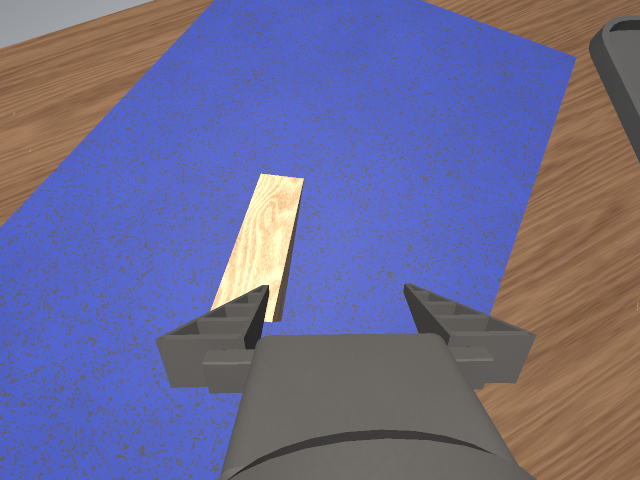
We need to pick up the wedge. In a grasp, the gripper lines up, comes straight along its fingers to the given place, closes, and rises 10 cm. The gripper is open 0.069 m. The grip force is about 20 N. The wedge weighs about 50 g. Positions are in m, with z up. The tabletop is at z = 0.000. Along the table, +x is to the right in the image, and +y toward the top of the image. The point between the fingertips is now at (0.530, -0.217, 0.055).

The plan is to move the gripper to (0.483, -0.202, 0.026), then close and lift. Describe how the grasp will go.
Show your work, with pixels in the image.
Open fingertips: (204, 269) and (313, 268)
Their height above the table: 0.026 m
Way in: clear.
The fingers overlap it by 0.012 m from their tips.
Width at the pads: 0.036 m
Once gripped, the pads press on it about 5° from head-on.
Weight: about 50 g
Center of mass: (263, 259)
The pads can hold that.
Answer: It's held firmly, and lifts cleanly.
